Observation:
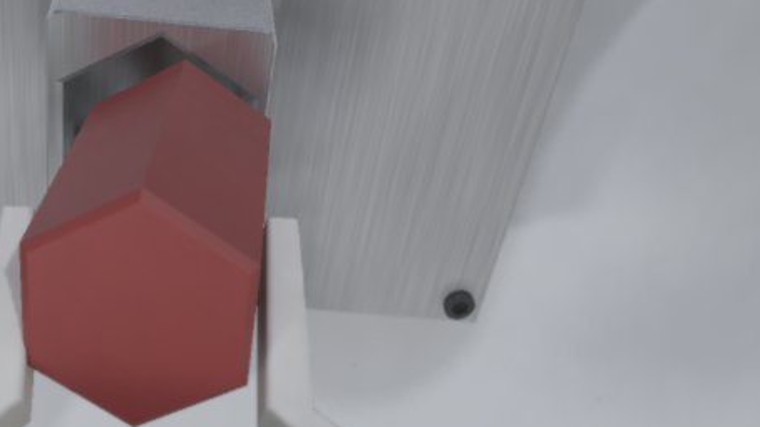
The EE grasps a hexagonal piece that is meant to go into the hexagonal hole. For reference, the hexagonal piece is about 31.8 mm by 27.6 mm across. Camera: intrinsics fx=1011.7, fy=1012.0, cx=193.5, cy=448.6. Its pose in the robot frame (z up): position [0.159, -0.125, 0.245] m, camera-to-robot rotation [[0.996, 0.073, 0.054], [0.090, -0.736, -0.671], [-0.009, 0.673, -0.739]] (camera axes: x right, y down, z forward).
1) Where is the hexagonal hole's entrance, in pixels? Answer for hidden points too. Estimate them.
(154, 145)
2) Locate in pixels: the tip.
(180, 160)
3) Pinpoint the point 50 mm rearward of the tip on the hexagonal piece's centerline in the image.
(140, 304)
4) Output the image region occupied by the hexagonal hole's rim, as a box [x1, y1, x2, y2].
[61, 44, 250, 234]
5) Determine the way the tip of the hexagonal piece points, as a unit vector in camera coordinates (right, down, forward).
[0.08, -0.58, 0.81]
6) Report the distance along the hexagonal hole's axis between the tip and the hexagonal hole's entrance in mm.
4.0 mm
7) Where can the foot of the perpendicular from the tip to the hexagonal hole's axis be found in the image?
(153, 156)
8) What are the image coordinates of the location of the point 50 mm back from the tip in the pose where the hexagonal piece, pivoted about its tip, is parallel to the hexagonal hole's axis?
(172, 347)
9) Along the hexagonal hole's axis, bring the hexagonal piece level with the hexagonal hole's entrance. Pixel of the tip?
(180, 148)
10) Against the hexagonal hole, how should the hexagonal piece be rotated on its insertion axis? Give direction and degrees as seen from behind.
Clockwise 2°
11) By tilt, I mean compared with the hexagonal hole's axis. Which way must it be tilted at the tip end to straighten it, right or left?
left
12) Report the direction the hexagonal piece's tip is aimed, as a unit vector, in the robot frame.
[0.09, -0.11, -0.99]
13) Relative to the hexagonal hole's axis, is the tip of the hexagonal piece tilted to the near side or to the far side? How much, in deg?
far side, 6°
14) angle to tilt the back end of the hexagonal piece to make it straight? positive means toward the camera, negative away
-6°
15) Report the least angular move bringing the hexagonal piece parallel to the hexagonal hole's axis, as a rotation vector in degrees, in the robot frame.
[6, 5, 0]
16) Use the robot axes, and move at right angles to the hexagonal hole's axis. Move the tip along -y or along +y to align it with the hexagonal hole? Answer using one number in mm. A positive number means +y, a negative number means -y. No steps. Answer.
0.1
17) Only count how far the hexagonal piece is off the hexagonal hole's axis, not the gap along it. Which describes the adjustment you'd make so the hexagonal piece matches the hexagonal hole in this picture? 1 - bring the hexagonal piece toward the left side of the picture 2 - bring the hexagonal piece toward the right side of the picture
1
